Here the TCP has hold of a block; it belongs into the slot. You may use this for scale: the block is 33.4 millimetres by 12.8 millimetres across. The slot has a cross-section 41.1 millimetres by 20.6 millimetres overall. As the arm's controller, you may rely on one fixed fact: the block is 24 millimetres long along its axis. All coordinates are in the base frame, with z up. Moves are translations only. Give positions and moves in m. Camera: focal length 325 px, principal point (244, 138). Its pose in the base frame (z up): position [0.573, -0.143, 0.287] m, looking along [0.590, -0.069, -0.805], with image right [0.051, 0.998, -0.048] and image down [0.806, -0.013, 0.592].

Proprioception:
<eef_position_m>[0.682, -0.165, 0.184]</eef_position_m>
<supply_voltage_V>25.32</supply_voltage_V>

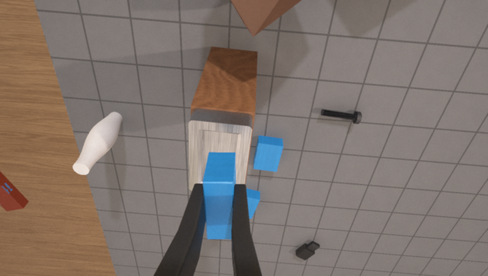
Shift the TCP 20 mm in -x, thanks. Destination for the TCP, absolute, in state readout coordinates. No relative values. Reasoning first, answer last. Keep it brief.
Now at [0.682, -0.165, 0.184]
Move by [-0.020, 0.000, 0.000]
x: 0.682 - 0.020 = 0.662
y: -0.165 + 0.000 = -0.165
z: 0.184 + 0.000 = 0.184
So: [0.662, -0.165, 0.184]
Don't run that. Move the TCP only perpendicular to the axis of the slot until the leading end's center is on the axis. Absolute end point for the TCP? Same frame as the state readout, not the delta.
[0.697, -0.173, 0.184]
